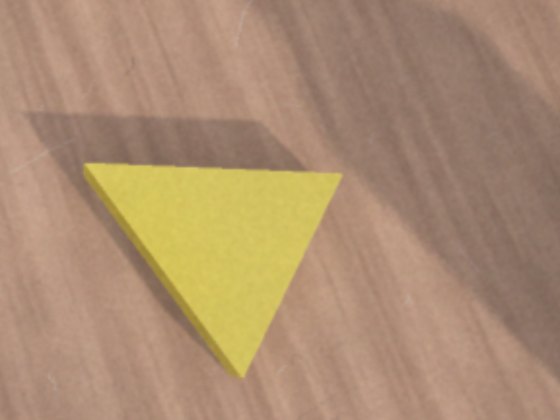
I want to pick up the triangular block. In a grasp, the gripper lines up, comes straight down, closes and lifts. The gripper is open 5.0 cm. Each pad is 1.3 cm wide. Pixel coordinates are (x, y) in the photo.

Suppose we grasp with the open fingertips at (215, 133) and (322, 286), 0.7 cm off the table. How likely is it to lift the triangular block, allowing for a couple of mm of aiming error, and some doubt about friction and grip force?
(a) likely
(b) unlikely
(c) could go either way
c
